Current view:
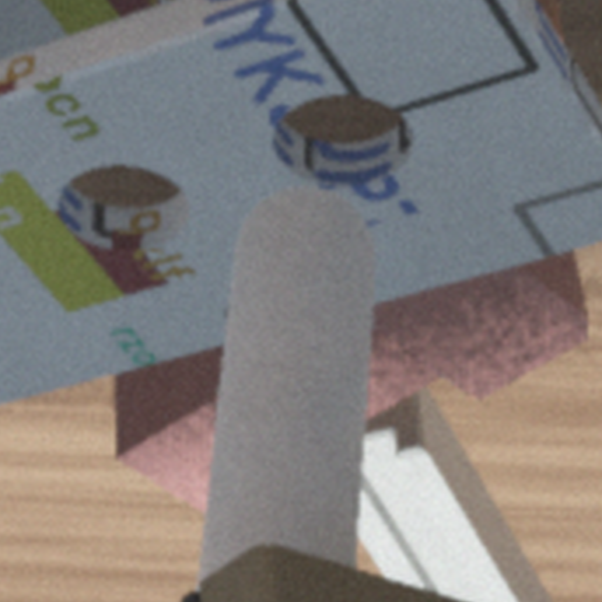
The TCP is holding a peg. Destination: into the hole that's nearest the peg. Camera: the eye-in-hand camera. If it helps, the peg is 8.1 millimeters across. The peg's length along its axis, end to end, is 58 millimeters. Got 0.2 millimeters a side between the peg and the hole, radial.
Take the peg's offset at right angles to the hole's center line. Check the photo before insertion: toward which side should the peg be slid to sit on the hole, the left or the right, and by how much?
The right, 2 mm
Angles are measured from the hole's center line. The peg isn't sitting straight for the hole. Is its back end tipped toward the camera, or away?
Away
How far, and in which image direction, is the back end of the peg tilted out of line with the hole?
4° to the left
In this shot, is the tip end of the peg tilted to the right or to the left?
It's tilted to the right.
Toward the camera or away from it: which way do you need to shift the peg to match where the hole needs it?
Away
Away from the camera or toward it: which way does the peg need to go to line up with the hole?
away
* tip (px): (310, 202)
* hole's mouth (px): (342, 141)
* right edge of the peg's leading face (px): (341, 204)
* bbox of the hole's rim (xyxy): [273, 94, 413, 186]
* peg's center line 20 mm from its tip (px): (284, 492)
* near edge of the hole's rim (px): (342, 94)
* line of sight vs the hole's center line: 48°
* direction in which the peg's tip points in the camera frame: [0.20, -0.71, 0.67]
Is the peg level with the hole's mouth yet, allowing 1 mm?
no
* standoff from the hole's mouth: 6 mm
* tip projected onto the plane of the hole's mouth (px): (309, 123)
